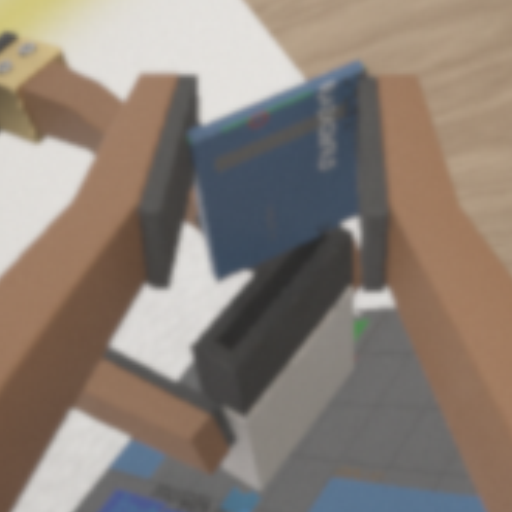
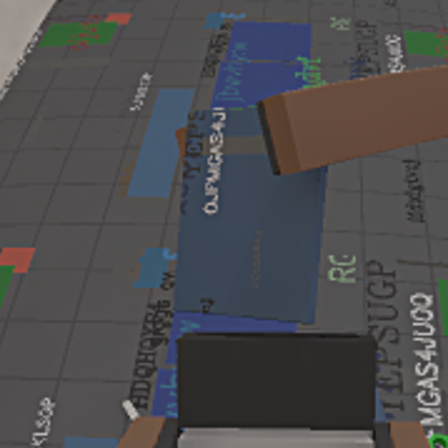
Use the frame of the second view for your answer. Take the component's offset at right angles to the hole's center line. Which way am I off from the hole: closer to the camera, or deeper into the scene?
Closer to the camera.
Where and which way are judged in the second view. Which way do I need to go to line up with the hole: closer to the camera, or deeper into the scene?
Deeper into the scene.
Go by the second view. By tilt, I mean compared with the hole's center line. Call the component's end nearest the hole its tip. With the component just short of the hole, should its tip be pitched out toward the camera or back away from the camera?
Back away from the camera
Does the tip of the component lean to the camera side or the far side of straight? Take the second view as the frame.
It leans to the camera side, by 3°.
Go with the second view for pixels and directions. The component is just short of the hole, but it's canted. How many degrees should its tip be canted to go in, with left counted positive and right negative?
-4°
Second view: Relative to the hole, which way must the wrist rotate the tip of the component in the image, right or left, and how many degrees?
Right, 4 degrees
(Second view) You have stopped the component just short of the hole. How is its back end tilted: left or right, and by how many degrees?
Right, 4°
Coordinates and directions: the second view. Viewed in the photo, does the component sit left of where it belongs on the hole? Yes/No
Yes
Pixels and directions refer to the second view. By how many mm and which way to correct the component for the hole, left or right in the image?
5.6 mm right
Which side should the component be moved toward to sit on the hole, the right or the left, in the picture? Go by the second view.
right
